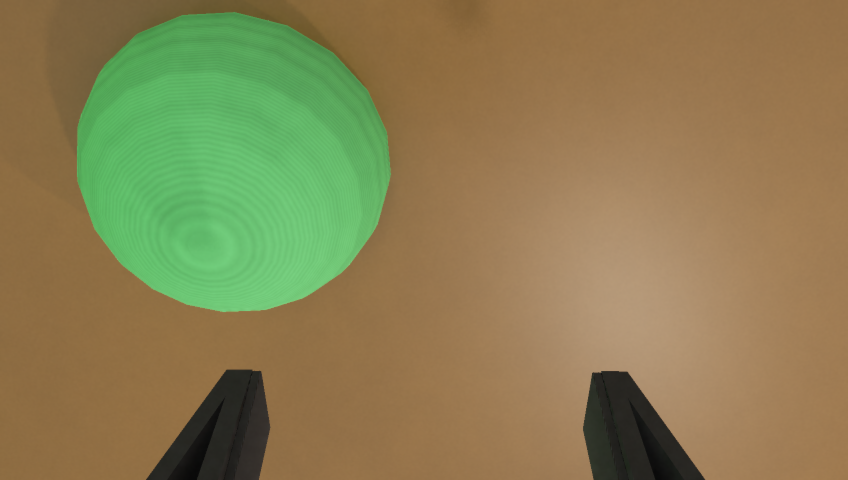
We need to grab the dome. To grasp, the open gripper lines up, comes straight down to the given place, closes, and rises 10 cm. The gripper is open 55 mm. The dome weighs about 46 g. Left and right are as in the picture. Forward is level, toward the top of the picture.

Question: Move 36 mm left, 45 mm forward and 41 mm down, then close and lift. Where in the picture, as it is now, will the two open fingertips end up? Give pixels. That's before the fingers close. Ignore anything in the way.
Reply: [81, 61] and [382, 62]

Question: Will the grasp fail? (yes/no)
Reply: yes

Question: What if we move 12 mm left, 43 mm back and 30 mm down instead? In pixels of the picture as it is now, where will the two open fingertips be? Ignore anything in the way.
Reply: [258, 436] and [493, 437]
